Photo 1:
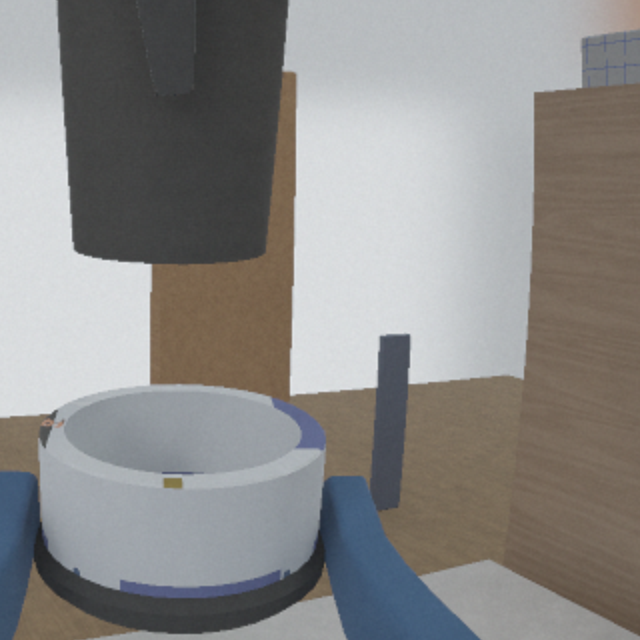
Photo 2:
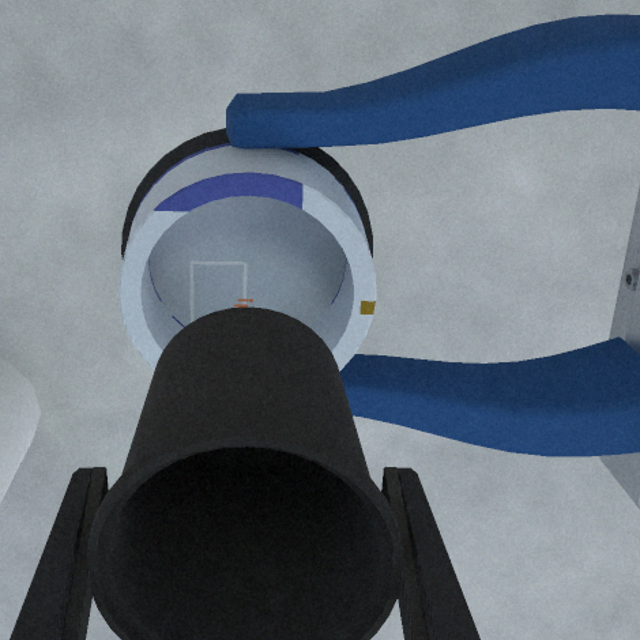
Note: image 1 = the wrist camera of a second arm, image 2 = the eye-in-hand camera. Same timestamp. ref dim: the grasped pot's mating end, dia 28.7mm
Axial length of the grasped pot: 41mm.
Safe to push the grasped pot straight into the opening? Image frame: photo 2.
Yes. It's lined up and straight, so push it straight in.

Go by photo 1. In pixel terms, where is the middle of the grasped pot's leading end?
[169, 248]

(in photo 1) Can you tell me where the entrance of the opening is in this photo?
[182, 427]

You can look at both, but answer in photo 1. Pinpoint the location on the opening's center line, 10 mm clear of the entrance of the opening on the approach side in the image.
[184, 366]

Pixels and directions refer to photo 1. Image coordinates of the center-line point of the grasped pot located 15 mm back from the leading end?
[170, 147]

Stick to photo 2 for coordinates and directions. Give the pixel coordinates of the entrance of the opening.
[247, 297]

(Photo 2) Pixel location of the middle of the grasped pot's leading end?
[246, 392]

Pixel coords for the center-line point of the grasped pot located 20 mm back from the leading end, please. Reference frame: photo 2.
[246, 467]

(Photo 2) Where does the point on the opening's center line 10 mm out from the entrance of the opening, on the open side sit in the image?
[247, 322]

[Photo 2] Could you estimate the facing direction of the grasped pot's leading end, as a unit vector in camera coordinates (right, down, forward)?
[0.01, -0.46, 0.89]

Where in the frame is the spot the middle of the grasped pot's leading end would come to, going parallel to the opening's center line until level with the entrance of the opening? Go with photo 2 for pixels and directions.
[246, 310]

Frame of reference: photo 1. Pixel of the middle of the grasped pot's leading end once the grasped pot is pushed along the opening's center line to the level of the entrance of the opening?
[166, 426]
